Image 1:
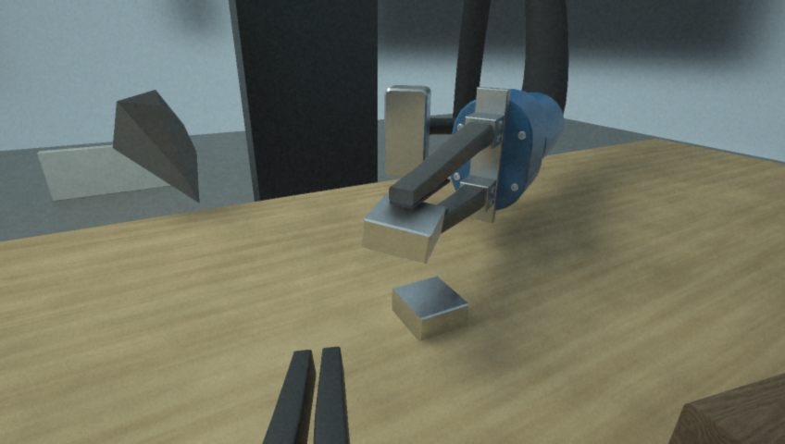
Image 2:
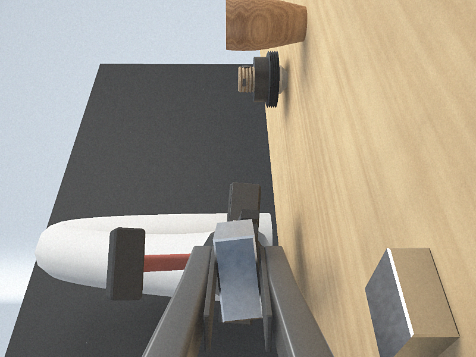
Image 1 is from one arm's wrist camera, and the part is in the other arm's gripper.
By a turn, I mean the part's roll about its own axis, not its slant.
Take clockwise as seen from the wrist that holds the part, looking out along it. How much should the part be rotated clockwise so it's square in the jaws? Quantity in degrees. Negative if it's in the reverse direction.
+6

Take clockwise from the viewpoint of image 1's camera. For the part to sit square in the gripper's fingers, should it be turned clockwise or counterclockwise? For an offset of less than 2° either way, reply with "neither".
counterclockwise

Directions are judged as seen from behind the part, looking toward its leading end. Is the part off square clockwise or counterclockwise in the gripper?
counterclockwise

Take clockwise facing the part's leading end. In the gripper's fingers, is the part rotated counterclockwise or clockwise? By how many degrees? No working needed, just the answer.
clockwise, 6°
